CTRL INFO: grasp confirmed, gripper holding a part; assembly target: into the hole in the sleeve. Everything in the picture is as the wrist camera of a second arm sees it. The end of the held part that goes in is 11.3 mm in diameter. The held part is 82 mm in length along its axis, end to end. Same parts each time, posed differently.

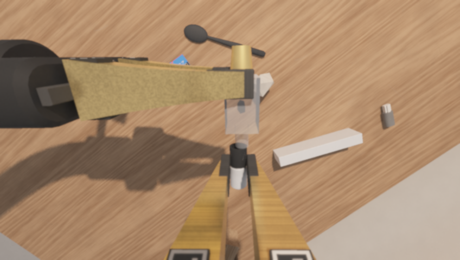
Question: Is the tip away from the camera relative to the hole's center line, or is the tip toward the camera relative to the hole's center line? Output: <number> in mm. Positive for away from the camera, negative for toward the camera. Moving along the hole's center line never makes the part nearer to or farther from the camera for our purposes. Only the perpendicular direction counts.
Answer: 0.0
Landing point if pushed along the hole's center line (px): (241, 146)

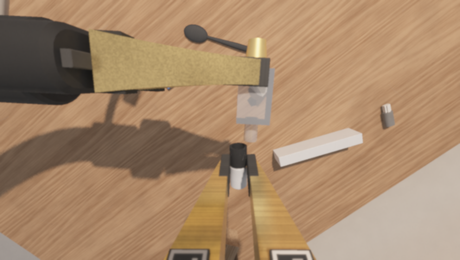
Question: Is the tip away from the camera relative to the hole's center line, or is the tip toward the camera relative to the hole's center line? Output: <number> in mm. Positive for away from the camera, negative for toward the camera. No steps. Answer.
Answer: -0.2
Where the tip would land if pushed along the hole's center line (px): (250, 146)

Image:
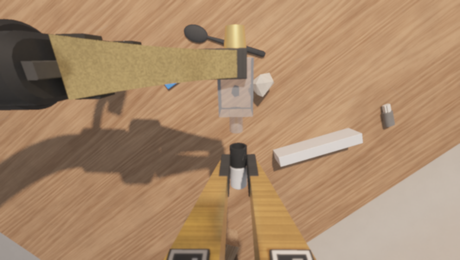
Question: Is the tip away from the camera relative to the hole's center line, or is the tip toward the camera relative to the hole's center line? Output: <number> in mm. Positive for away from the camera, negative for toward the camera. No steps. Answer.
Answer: 1.7
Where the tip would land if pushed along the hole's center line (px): (236, 145)

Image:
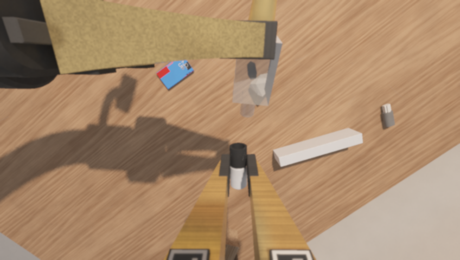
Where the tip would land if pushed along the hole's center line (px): (246, 146)
